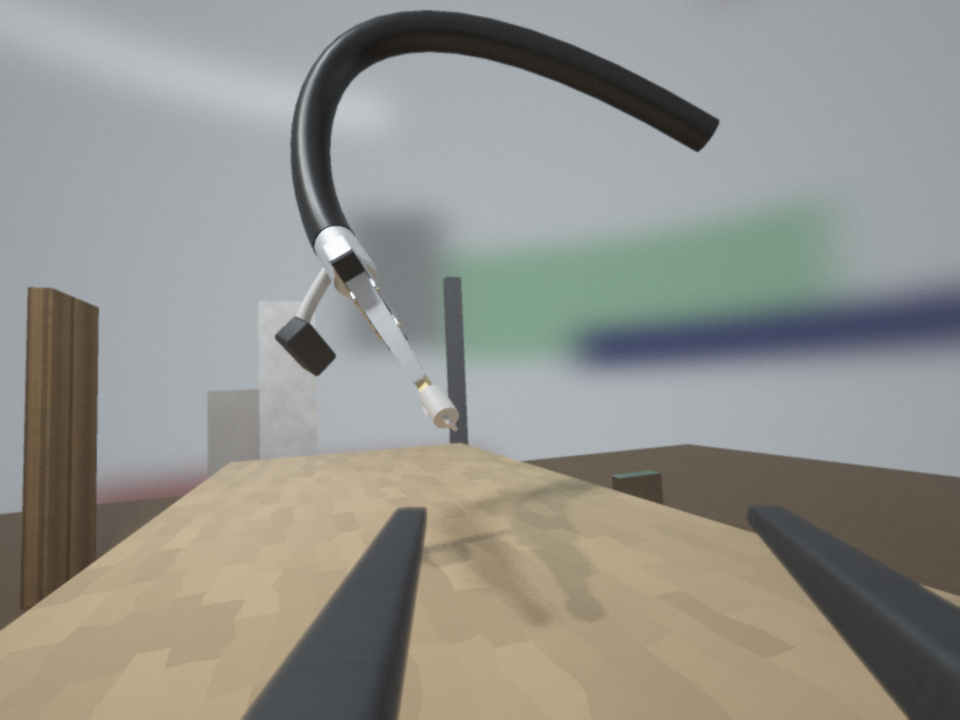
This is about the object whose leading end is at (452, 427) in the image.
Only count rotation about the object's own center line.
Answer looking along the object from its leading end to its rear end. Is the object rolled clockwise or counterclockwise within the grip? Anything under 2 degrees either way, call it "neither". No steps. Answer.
counterclockwise
